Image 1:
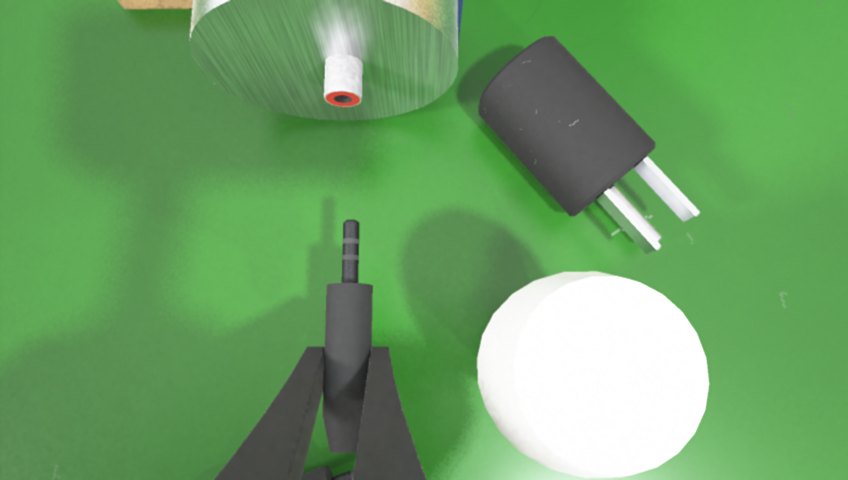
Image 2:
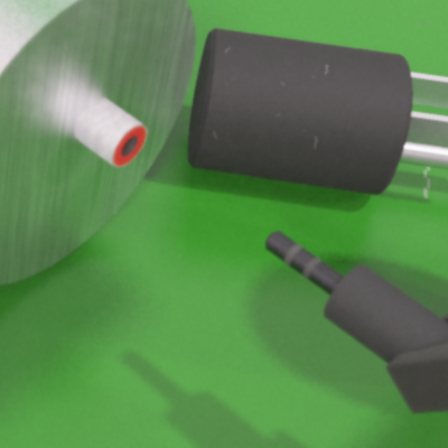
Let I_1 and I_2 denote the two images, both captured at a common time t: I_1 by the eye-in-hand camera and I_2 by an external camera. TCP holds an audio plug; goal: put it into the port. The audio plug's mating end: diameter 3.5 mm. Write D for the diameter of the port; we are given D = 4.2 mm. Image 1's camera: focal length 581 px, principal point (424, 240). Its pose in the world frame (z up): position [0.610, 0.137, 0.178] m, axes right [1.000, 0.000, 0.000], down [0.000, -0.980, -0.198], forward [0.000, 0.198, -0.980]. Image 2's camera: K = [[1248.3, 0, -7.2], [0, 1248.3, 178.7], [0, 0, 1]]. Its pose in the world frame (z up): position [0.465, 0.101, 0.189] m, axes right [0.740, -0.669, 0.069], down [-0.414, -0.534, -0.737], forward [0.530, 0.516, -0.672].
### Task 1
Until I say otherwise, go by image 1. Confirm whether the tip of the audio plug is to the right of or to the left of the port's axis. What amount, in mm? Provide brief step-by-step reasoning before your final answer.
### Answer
Tip at (351, 220), port at (342, 99)
Gap along the axis ≈ 27.6 mm
Pushed straight in, it lands at (354, 100)
Its miss has a component of 11.7 px to the right
Scale that way ≈ 4.51 px/mm
Offset = 11.7 / 4.51 = 2.6 mm
So: Right, 2.6 mm
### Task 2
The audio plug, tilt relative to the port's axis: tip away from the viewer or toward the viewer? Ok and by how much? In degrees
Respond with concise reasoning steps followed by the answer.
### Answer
If it were straight, the audio plug would be seen about 77° from end-on
It's seen about 77° from end-on
Its tail end leans 77 - 77 = 0°
So: 0°
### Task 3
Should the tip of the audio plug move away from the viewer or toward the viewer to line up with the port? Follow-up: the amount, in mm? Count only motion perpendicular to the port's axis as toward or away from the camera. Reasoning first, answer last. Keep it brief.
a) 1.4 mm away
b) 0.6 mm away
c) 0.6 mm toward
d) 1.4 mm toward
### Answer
Image 1: tip at (351, 220), port at (342, 99)
Image 2: tip at (270, 238), port at (129, 146)
Let g be the gap along the axis, d the offset away from image 1's camera, and s the offset to the right in image 1
s ≈ 2.6 mm
In image 1 it looks 25.3 mm out along the axis: 0.91 g + 0.42 d = 25.3
In image 2 it looks -1.1 mm across the axis (down is positive): 0.79 d - 0.62 s = -1.1
Solving: g = 27.5 mm, d = 0.6 mm
So: c
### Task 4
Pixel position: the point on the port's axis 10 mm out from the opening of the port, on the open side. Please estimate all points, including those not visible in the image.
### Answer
(341, 141)
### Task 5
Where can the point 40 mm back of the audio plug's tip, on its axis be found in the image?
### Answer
(346, 414)
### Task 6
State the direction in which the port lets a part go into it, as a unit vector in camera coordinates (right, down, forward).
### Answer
[0.00, -0.98, 0.20]
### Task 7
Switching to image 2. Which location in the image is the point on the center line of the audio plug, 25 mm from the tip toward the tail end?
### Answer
(407, 335)
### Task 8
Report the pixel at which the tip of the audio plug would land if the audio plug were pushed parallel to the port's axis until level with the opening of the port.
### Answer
(139, 144)
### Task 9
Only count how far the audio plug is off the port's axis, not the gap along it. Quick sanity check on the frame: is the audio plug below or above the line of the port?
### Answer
Above
